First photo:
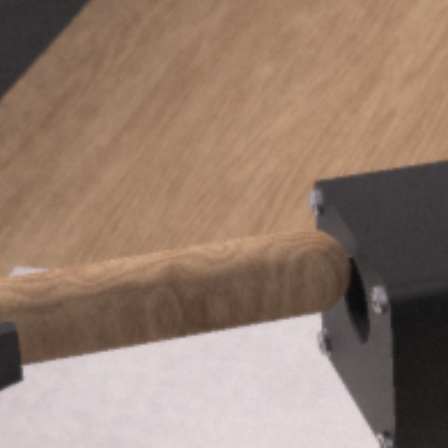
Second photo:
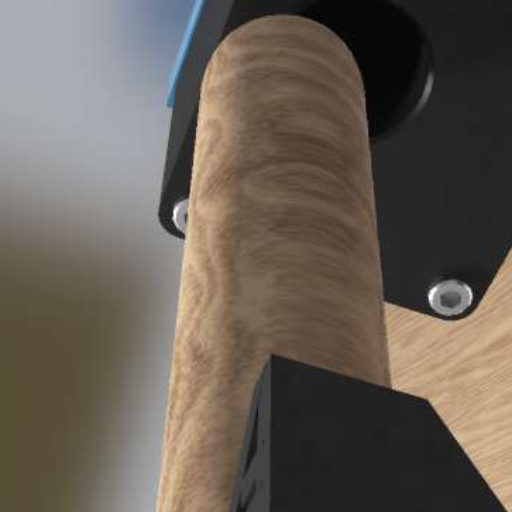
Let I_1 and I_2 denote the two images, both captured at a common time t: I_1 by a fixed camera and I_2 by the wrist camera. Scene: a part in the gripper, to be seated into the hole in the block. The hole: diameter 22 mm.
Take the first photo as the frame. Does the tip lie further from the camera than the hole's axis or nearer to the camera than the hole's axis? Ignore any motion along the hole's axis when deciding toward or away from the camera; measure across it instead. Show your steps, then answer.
The first photo: tip at [348, 264], hole at [355, 299]
The second photo: tip at [282, 63], hole at [350, 73]
Let g be the gap along the axis, d the offset away from the first photo's camera, and s the offset downward in the first photo
s ≈ -9.1 mm
In the first photo it looks 0.2 mm out along the axis: 0.97 g + 0.24 d = 0.2
In the second photo it looks -2.3 mm out along the axis: 0.45 g + 0.89 d - 0.06 s = -2.3
Solving: g = 1.1 mm, d = -3.8 mm
Answer: nearer
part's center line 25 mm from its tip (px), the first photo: [251, 281]
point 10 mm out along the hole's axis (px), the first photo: [317, 306]
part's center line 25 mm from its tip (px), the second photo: [282, 154]
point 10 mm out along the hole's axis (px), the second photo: [353, 107]
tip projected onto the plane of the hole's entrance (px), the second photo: [282, 59]
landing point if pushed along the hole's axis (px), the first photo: [352, 264]
